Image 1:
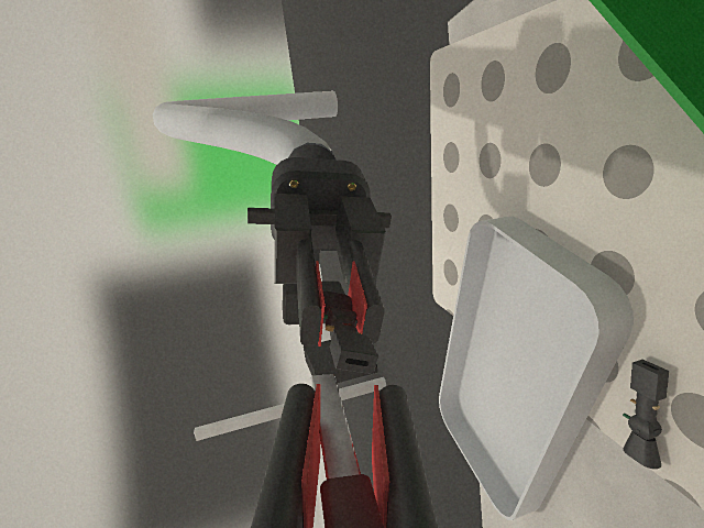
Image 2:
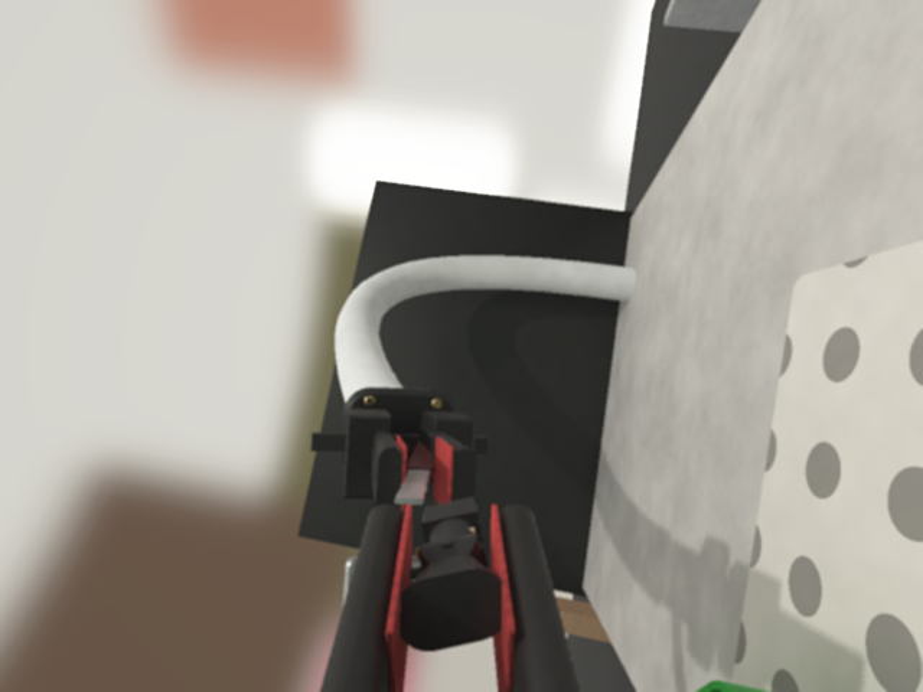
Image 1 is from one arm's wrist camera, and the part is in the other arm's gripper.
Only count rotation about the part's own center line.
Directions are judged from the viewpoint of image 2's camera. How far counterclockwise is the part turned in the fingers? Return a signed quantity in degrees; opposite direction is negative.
12
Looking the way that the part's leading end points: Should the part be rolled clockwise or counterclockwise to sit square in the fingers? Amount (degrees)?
Clockwise, 12°
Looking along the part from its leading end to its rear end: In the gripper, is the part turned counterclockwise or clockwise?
Clockwise
